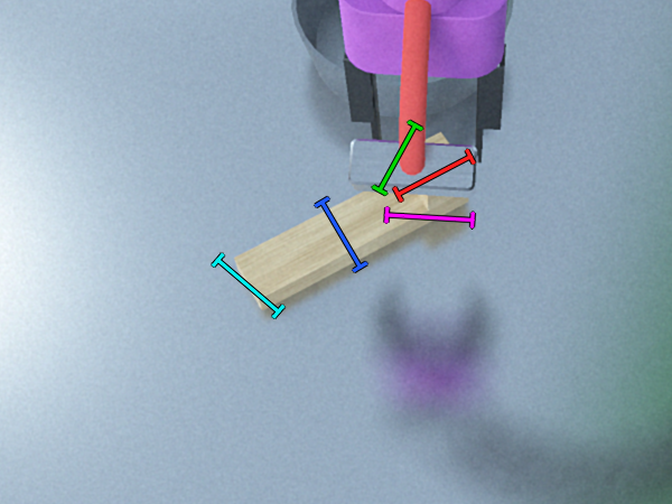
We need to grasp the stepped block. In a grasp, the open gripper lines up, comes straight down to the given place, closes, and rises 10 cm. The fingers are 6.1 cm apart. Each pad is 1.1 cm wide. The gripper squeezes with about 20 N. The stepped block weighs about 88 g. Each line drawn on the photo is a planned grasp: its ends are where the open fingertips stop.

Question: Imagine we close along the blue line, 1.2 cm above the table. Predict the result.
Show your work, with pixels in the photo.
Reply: Open fingertips: (322, 202) and (360, 266)
Way in: clear.
The fingers overlap it by 0.5 cm from their tips.
Width at the pads: 3.8 cm
Once gripped, the pads press on it head-on.
Weight: about 88 g
Center of mass: (372, 216), 2.6 cm horizontally from the middle of where it's gripped
The pads can hold that.
Answer: It's held firmly, and lifts cleanly.
